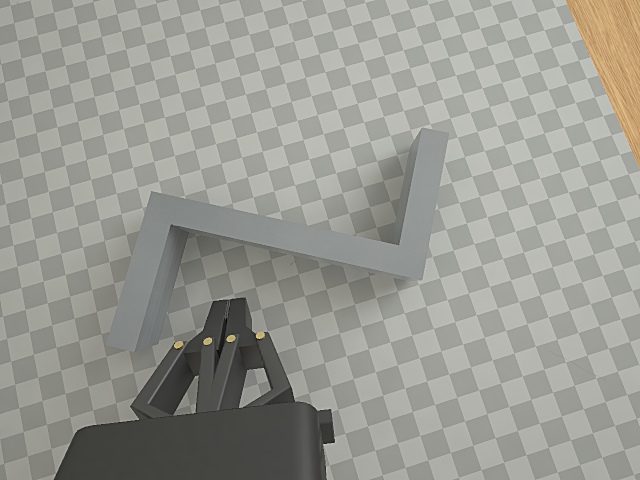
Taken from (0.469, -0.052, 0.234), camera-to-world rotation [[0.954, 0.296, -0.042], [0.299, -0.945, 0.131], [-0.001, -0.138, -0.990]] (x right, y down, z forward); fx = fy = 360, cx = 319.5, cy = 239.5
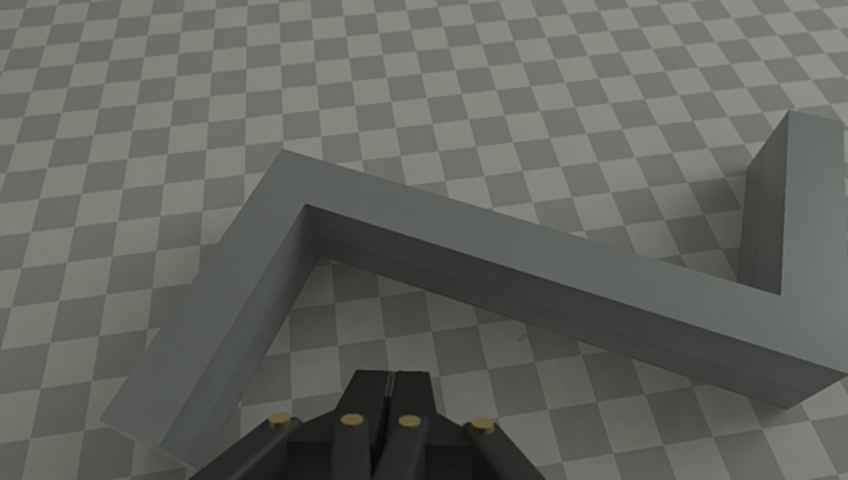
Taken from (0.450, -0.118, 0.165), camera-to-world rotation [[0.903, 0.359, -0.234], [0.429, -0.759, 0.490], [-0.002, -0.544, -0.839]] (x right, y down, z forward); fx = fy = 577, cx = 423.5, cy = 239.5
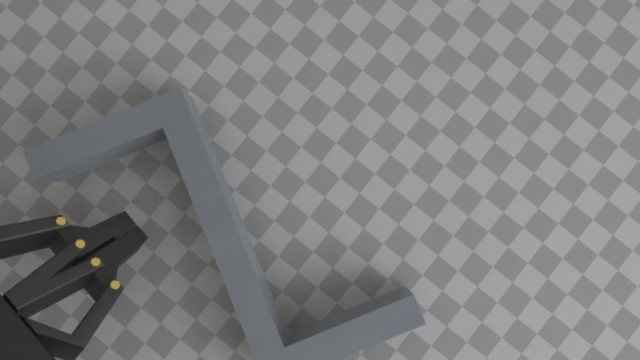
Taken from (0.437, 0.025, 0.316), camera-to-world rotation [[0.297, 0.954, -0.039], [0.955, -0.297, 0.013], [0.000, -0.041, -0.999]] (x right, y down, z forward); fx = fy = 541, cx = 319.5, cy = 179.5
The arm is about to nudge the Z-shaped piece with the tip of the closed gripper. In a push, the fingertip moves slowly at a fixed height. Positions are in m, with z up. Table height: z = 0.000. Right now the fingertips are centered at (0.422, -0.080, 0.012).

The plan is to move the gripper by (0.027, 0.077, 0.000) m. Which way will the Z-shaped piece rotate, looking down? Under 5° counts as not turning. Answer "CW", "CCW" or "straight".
straight
